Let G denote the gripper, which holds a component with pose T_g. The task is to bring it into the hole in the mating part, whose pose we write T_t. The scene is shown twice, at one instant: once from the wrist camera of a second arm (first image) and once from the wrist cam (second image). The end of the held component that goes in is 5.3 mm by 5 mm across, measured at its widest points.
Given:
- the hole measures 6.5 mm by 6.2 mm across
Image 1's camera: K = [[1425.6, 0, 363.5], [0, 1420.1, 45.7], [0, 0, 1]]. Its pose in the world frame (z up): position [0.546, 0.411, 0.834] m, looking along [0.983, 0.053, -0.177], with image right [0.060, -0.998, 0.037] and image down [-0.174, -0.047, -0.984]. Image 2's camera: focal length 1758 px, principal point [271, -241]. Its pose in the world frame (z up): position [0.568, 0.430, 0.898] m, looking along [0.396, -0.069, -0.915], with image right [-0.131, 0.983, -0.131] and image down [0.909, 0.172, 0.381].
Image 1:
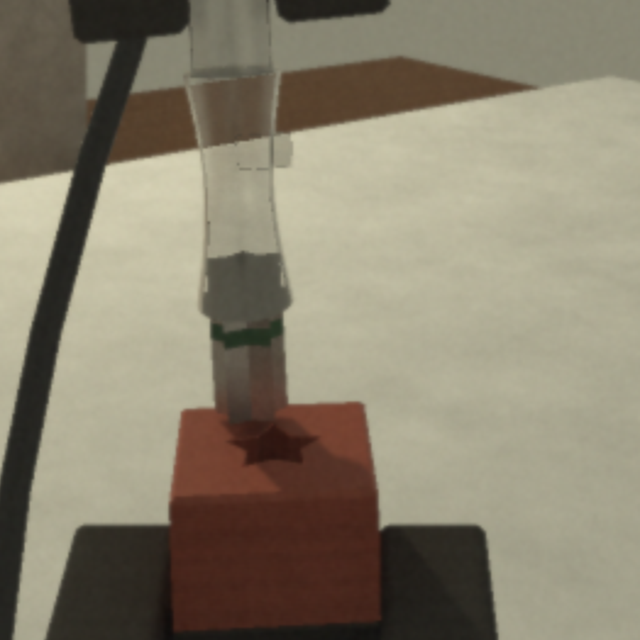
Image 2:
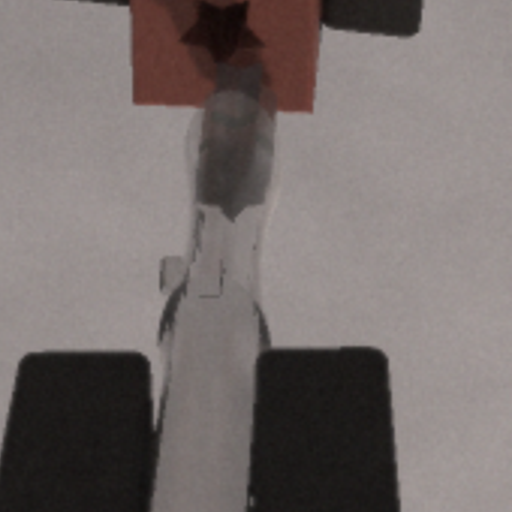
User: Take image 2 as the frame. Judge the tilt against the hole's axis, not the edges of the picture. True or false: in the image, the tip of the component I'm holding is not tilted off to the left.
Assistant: False

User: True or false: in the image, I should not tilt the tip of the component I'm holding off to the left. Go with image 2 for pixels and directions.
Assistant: True

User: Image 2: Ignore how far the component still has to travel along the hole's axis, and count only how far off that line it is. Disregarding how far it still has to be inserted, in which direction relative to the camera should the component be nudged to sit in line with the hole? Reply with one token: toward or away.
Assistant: toward

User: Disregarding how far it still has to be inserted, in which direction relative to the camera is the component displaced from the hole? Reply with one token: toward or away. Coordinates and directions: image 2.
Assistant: away

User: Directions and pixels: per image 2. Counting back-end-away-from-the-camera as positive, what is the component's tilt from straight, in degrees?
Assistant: 7.0 degrees

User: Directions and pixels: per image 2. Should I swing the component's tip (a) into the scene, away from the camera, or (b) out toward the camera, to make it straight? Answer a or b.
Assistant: a
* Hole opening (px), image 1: [273, 445]
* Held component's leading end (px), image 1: [251, 413]
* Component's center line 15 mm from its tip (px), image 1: [239, 205]
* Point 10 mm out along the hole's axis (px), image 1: [269, 307]
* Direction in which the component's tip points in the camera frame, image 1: [0.05, 1.00, 0.06]
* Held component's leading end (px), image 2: [241, 84]
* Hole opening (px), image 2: [221, 31]
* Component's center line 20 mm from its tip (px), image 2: [220, 291]
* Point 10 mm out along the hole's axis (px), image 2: [205, 108]
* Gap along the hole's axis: 0.5 mm
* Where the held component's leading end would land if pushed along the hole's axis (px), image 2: [242, 80]
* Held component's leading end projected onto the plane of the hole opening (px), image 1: [252, 420]

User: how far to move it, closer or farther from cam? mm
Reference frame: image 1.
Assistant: closer, 4.1 mm

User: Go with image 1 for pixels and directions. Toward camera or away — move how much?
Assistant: 4.1 mm toward the camera.
